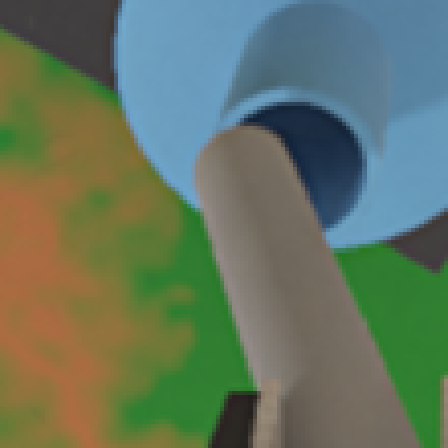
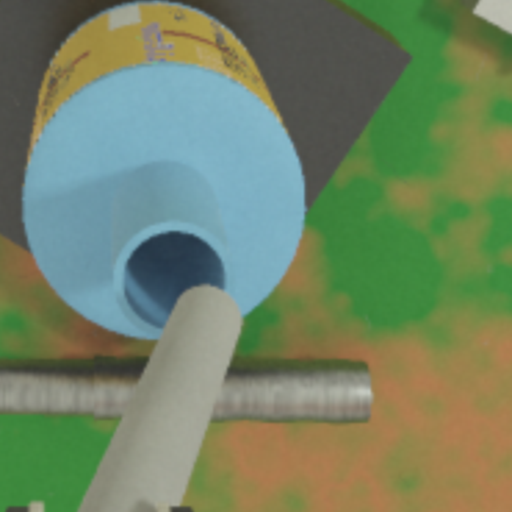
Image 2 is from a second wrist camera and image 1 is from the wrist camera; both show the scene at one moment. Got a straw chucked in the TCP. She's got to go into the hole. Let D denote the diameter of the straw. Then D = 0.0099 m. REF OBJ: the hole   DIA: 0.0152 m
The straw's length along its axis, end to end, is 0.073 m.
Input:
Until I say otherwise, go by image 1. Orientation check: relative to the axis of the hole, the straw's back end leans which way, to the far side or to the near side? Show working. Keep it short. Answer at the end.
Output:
Tip at [242, 172]
50 mm back along its center line: [325, 391]
If it were straight, that would be at [170, 411]
The difference has a component of 46.9 px to the near side
At about 11.68 px/mm, that's 46.9 / 11.68 = 4.0 mm
Its back end leans asin(4.0 / 50) = 5° that way, so its tip points to the far side
So: Near side
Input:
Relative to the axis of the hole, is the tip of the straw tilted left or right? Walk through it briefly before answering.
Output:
Tip at [242, 172]
50 mm back along its center line: [325, 391]
If it were straight, that would be at [170, 411]
The difference has a component of 144.4 px right
At about 13.05 px/mm, that's 144.4 / 13.05 = 11.1 mm
Its back end leans asin(11.1 / 50) = 13° that way, so its tip points left
So: Left
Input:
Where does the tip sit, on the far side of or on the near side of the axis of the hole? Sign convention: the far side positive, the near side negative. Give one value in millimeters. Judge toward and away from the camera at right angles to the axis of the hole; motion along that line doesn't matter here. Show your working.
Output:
Image 1: tip at [242, 172], hole at [293, 169]
Image 2: tip at [207, 318], hole at [174, 281]
Let g be the gap along the axis, d the offset away from image 1's camera, and s the offset to the right in image 1
s ≈ -5.0 mm
In image 1 it looks 1.4 mm out along the axis: 0.37 g + 0.93 d + 0.03 s = 1.4
In image 2 it looks 5.8 mm out along the axis: 0.36 g - 0.85 d - 0.38 s = 5.8
Solving: g = 7.6 mm, d = -1.4 mm
So: -1.4
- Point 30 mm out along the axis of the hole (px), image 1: [265, 291]
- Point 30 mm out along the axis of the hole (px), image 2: [186, 369]
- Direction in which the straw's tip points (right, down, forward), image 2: [0.23, -0.14, 0.96]
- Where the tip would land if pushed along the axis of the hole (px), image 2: [203, 298]
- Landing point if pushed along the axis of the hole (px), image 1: [250, 146]
